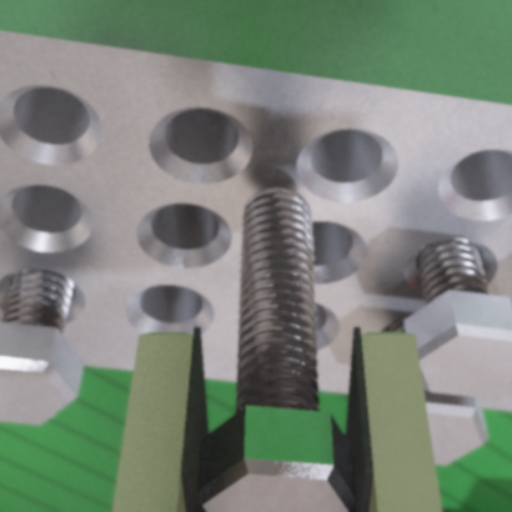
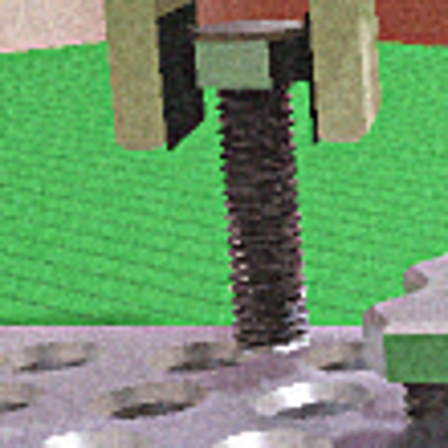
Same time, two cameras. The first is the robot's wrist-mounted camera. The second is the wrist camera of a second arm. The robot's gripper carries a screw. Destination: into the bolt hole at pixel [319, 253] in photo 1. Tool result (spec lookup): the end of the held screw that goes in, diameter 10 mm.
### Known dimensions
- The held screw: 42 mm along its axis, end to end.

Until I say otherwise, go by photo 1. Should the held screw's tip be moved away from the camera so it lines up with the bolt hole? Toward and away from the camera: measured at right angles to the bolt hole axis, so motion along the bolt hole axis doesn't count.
yes
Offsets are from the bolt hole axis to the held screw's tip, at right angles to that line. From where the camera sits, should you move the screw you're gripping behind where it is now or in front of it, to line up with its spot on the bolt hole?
Behind
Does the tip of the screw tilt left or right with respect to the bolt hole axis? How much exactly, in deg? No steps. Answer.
0°
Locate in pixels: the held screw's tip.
[277, 210]
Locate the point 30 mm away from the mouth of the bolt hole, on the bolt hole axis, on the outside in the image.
[329, 437]
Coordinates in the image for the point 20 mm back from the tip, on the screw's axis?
[277, 329]
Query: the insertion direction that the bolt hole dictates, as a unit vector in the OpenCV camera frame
[0.00, -0.57, 0.82]
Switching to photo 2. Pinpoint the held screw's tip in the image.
[272, 344]
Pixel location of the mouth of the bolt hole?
[314, 399]
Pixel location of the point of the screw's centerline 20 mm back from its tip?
[261, 196]
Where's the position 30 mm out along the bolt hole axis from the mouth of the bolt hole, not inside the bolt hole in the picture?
[298, 166]
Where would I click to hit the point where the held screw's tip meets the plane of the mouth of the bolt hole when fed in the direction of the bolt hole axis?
[274, 371]
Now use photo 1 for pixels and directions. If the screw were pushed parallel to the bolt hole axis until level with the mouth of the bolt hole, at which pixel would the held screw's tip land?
[277, 192]
